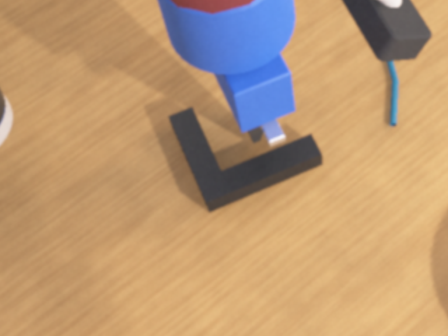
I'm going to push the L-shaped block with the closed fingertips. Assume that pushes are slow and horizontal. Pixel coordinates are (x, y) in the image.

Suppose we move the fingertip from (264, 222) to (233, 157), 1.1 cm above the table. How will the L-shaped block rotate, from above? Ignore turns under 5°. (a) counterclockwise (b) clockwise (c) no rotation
c

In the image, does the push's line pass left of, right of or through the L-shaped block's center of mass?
Through it

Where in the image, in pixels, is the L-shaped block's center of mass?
(234, 162)
